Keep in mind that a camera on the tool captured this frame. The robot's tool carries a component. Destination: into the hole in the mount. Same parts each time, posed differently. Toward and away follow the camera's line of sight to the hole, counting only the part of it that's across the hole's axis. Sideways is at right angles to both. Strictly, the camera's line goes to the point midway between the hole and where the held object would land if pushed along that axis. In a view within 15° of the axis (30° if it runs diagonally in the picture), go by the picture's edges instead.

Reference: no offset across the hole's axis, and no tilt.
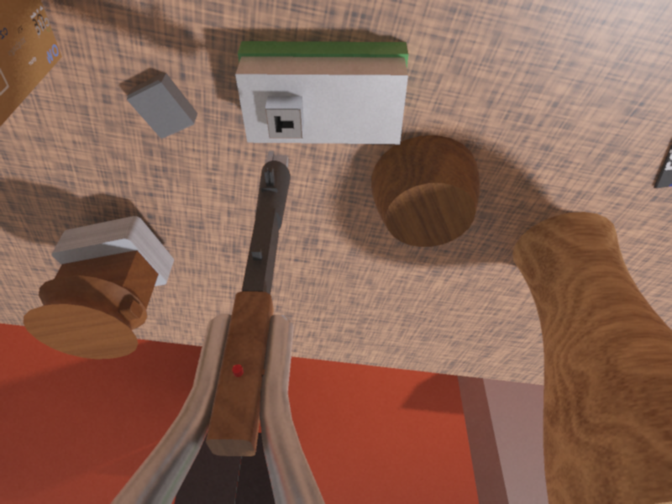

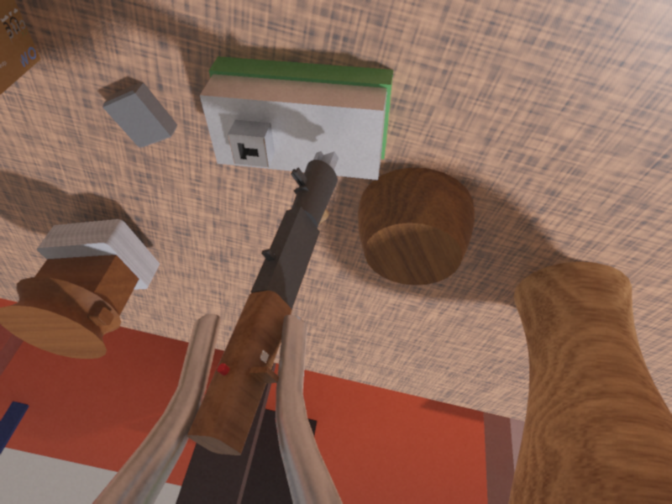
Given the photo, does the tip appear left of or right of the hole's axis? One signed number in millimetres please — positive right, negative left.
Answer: 25
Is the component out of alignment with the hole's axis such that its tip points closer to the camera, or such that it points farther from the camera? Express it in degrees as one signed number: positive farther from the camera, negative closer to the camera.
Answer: -2
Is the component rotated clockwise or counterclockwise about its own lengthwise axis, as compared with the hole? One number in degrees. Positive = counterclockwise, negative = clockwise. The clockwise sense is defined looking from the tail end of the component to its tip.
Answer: 30
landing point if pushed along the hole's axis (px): (329, 155)

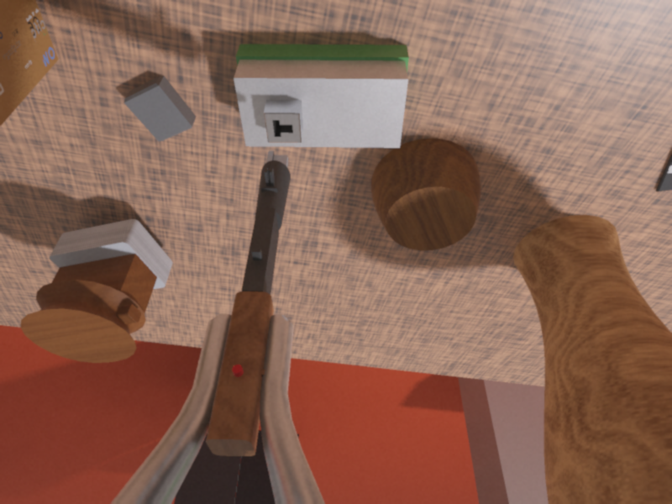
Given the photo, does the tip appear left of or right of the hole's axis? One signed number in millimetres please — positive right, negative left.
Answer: 0
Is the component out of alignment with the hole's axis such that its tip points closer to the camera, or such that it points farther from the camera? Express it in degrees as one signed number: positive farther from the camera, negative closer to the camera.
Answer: 0
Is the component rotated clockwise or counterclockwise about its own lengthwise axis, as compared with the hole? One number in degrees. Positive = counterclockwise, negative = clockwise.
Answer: 0
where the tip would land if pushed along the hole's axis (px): (283, 128)

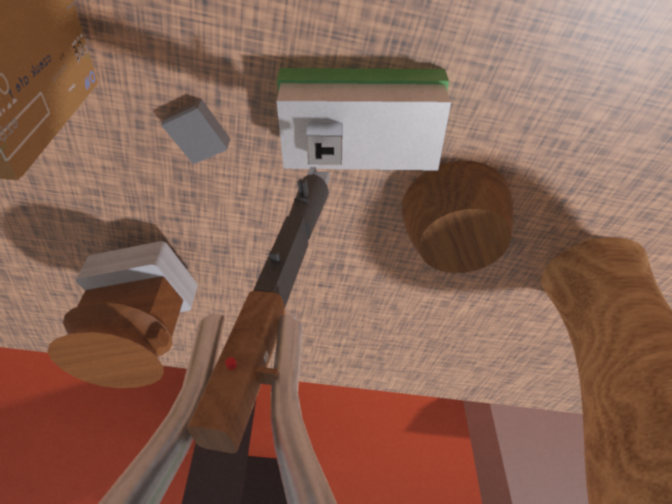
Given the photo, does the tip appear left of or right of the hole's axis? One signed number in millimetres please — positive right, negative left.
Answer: -1
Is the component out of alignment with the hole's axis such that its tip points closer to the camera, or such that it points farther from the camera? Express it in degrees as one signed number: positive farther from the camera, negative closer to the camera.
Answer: 2
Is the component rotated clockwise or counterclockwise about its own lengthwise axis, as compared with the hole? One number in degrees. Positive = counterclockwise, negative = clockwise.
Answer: 6
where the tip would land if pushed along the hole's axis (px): (322, 153)

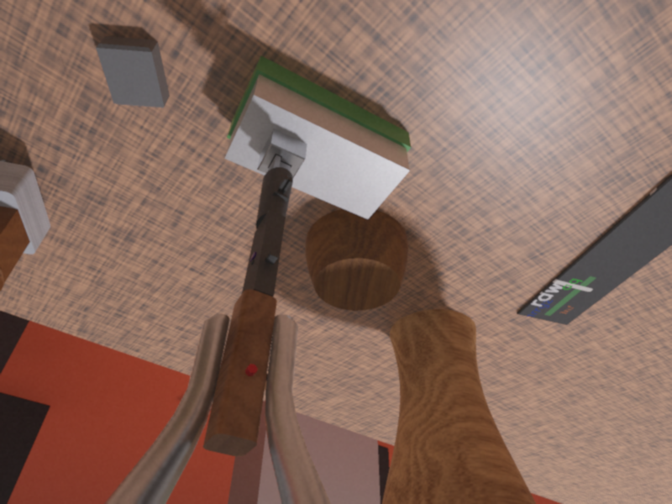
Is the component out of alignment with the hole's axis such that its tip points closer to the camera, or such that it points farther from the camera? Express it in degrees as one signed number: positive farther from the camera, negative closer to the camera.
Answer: 2
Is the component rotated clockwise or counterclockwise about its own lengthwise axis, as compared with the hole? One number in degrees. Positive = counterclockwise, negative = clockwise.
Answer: -1
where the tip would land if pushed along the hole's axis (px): (280, 164)

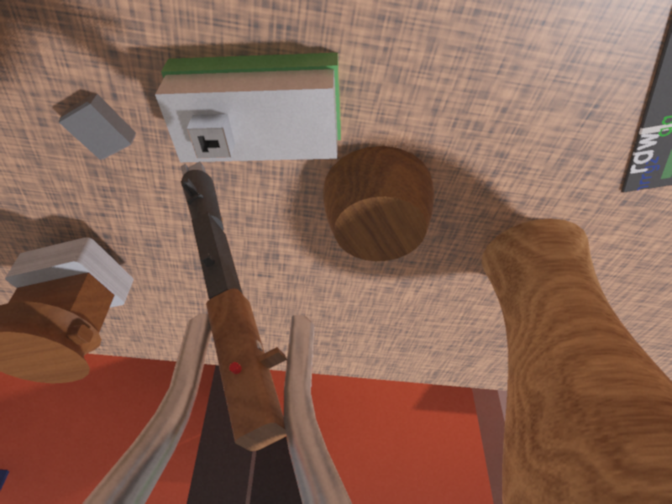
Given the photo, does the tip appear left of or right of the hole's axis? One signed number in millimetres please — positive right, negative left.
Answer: -2
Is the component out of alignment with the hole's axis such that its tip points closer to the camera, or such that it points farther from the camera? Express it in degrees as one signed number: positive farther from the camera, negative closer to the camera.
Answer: 11
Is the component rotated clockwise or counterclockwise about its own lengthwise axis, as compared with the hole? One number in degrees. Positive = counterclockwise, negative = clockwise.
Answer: 16
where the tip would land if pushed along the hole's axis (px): (202, 144)

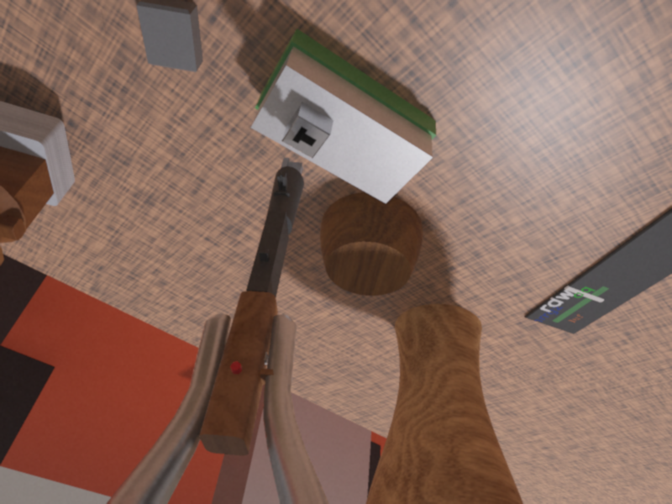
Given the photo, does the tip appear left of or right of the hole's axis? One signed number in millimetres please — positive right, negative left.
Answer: -2
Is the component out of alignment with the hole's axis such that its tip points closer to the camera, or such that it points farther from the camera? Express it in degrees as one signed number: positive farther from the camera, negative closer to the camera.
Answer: 3
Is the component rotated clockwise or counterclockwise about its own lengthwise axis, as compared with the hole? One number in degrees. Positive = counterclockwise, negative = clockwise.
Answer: 32
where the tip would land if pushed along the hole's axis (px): (297, 149)

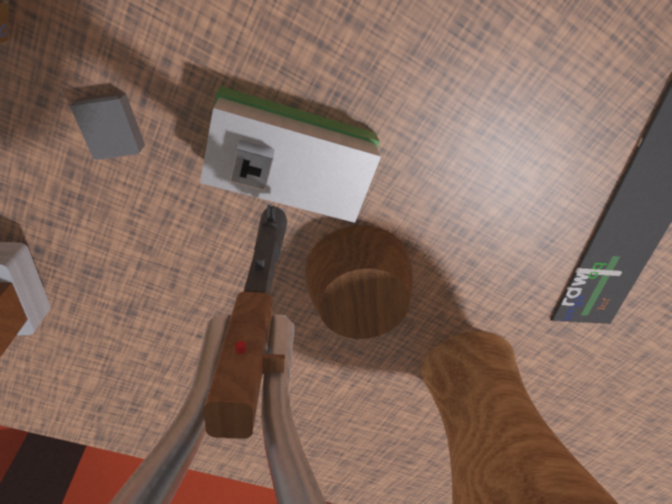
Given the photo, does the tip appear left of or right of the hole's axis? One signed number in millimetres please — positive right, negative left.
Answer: 10
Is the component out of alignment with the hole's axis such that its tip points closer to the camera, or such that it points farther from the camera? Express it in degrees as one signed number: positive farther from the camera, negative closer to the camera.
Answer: 4
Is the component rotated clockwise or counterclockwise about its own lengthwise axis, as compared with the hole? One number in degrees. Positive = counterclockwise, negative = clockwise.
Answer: 13
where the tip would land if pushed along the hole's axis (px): (276, 210)
